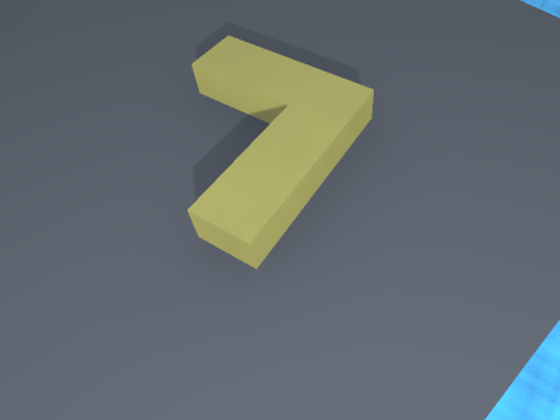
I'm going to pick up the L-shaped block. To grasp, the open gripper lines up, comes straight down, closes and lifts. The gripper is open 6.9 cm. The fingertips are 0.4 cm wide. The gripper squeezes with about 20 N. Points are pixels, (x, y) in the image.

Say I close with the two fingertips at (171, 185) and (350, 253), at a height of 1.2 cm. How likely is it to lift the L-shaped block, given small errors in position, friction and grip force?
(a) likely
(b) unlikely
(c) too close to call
a
